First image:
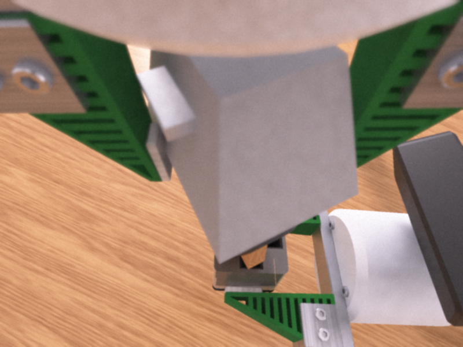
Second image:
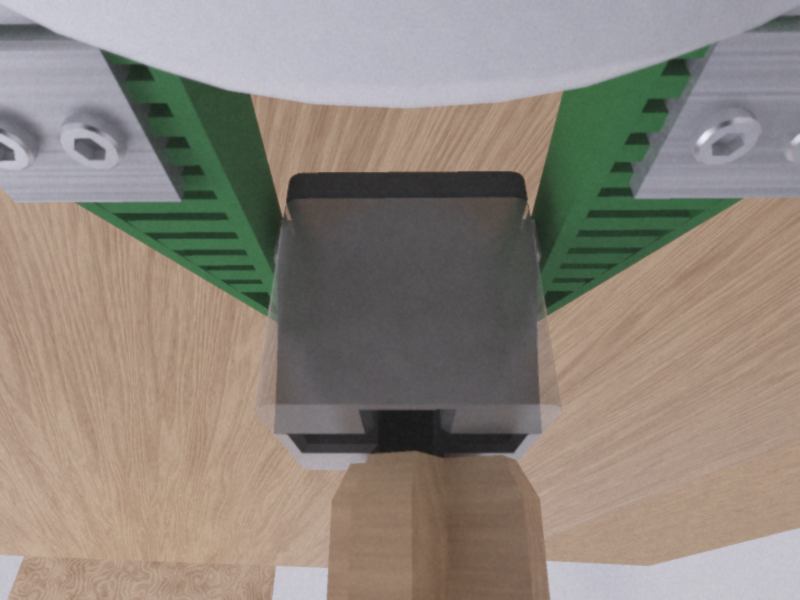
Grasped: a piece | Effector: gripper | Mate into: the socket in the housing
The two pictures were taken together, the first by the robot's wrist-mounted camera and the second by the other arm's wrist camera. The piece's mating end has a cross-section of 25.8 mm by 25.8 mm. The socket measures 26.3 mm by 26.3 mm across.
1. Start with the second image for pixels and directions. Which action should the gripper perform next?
Tilt the piece's rear end 6° towards the camera, pivoting on its tip. Roll it 27° clockwise, as seen from its rear end. Shift the piece 3.0 mm left and 4.3 mm towards the camera. Then slide it straight in.
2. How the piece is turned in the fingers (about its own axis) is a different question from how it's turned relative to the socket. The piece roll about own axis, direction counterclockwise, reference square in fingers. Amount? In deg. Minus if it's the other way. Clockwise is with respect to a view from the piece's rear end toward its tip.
27
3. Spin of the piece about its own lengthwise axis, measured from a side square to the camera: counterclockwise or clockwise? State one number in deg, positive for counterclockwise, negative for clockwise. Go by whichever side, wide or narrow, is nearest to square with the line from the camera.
25
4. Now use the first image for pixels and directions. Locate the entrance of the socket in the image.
[250, 236]
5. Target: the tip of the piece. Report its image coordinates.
[241, 242]
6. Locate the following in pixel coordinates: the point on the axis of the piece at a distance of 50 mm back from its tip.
[240, 175]
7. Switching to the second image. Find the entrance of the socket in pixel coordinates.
[407, 444]
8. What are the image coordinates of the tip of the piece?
[430, 461]
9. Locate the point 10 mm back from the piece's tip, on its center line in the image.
[432, 546]
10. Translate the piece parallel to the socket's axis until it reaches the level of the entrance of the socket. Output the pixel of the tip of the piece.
[430, 452]
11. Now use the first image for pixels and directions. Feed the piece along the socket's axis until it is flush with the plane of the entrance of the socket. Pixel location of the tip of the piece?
[241, 243]
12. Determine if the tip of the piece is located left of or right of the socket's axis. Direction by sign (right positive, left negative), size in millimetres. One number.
-3.2
